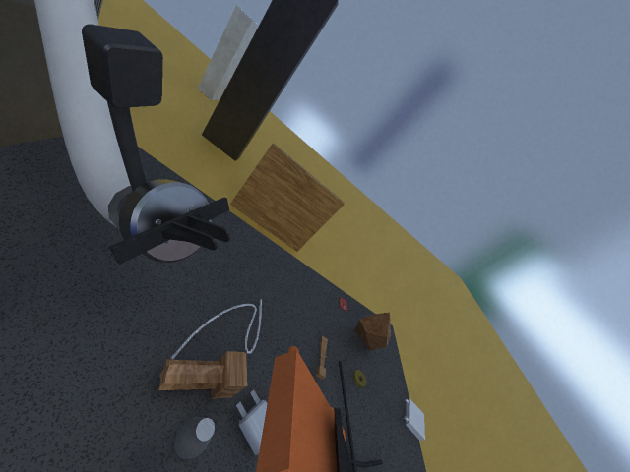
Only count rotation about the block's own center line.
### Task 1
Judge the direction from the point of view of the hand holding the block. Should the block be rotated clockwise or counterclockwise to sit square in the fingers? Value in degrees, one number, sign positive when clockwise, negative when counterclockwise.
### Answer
24
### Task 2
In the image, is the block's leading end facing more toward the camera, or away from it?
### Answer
Away
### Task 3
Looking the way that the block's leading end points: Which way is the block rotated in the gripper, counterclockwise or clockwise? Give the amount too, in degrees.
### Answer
24 degrees counterclockwise
